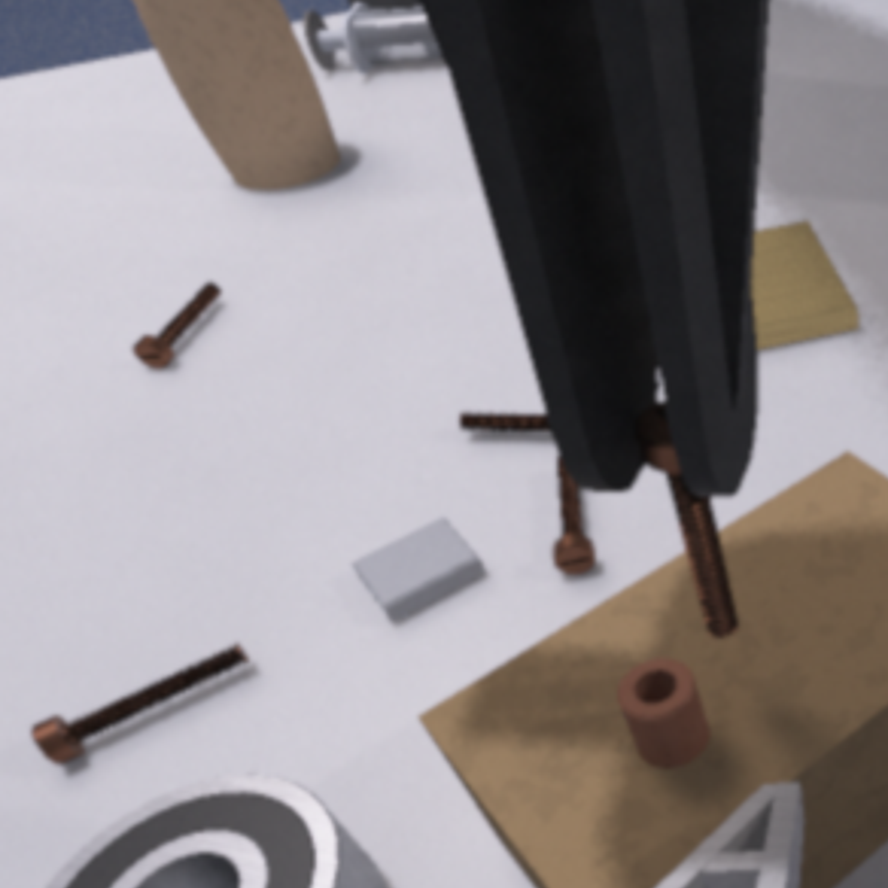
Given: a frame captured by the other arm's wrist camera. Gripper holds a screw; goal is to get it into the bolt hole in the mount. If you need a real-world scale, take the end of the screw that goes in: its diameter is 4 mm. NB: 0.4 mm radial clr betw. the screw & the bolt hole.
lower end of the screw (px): (722, 626)
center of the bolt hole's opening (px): (655, 686)
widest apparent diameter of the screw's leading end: 33 px
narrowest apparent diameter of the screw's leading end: 24 px
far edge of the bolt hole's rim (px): (651, 670)
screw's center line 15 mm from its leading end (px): (700, 534)
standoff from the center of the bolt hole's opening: 0 mm
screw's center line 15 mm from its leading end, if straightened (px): (700, 534)
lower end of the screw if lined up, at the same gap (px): (655, 685)
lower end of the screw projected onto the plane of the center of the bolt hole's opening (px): (723, 627)

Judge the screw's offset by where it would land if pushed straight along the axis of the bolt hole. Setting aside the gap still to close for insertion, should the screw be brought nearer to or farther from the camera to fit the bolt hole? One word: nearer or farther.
nearer
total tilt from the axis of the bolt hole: 0°
